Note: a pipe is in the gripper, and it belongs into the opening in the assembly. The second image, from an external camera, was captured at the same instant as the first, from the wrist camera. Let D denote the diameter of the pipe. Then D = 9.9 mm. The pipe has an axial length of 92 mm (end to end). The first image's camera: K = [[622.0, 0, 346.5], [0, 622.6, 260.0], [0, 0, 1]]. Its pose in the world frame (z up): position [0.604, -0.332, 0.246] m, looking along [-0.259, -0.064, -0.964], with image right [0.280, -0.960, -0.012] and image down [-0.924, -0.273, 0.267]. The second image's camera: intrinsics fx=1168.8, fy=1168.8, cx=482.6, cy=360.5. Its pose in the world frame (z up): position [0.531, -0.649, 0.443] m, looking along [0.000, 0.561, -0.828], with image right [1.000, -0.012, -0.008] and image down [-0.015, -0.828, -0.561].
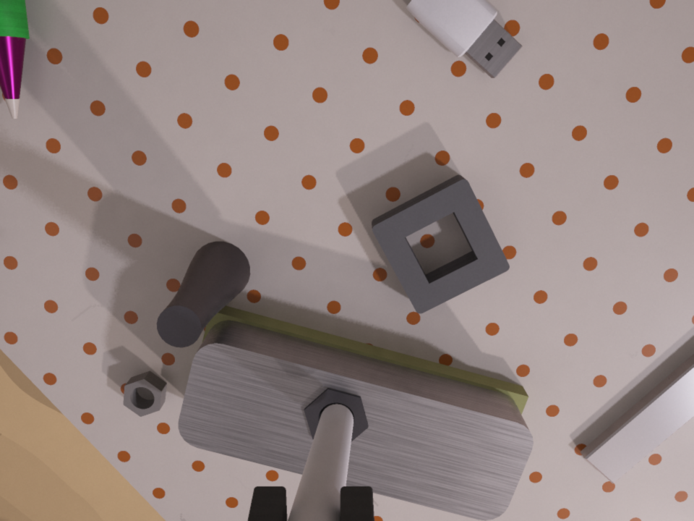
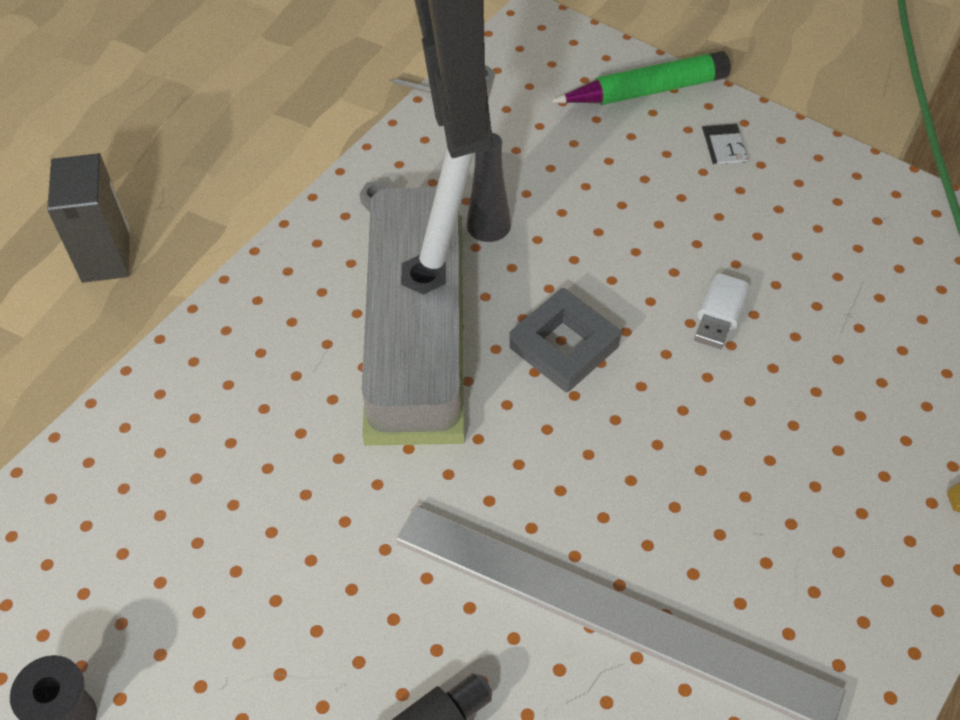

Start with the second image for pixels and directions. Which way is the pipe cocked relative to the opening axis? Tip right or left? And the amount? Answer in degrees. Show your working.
Tip at [431, 259]
50 mm back along its center line: [456, 164]
If it were straight, that would be at [425, 172]
The difference has a component of 31.8 px right
At about 2.74 px/mm, that's 31.8 / 2.74 = 11.6 mm
Its tail end leans asin(11.6 / 50) = 13° that way, so its tip points left
=> left, 13 degrees
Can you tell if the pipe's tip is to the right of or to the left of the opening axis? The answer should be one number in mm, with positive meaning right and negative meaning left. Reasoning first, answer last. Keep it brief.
Tip at [431, 259], opening at [423, 272]
Gap along the axis ≈ 7.5 mm
Pushed straight in, it lands at [432, 271]
Its miss has a component of 9.2 px right
Scale that way ≈ 2.47 px/mm
Offset = 9.2 / 2.47 = 3.7 mm
=> +3.7
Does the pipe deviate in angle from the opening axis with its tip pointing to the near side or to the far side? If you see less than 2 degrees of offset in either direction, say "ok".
near side
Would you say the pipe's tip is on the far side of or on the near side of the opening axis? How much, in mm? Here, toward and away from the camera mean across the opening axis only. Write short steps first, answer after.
The second image: tip at [431, 259], opening at [423, 272]
The first image: tip at [336, 420], opening at [336, 418]
Let g be the gap along the axis, d the offset away from the second image's camera, and s the offset to the right in the second image
s ≈ 3.7 mm
In the second image it looks 5.0 mm out along the axis: 0.62 g + 0.78 d = 5.0
In the first image it looks 0.2 mm across the axis (right is positive): -0.99 d + 0.16 s = 0.2
Solving: g = 7.6 mm, d = 0.4 mm
=> far side, 0.4 mm
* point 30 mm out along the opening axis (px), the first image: [333, 477]
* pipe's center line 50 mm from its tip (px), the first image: [322, 485]
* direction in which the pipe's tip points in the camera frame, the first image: [0.04, -0.02, 1.00]
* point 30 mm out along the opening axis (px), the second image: [419, 223]
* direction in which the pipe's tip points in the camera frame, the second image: [-0.22, 0.63, 0.75]
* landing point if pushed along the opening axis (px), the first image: [337, 408]
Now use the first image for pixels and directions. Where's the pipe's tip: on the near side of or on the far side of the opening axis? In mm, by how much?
near side, 3.7 mm
